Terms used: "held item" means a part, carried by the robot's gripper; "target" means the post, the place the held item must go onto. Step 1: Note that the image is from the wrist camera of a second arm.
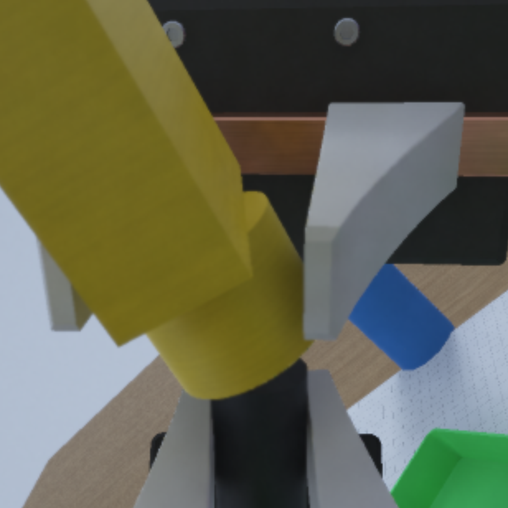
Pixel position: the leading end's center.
[253, 344]

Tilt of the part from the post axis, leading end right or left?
Right

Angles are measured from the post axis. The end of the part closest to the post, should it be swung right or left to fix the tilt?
It should be swung left.

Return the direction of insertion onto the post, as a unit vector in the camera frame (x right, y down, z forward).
[0.02, 0.88, 0.48]

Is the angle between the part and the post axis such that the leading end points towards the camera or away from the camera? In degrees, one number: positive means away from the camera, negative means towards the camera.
3.1

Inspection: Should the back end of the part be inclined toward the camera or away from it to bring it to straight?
The back end should be inclined 3.1° away from the camera.

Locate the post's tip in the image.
[258, 369]

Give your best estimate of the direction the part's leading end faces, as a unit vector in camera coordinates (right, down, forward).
[0.48, 0.75, 0.46]

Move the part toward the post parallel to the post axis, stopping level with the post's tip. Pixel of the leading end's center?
[255, 404]

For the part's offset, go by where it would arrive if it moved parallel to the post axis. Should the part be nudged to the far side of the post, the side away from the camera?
Yes

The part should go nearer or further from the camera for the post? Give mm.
Further, 10.6 mm.
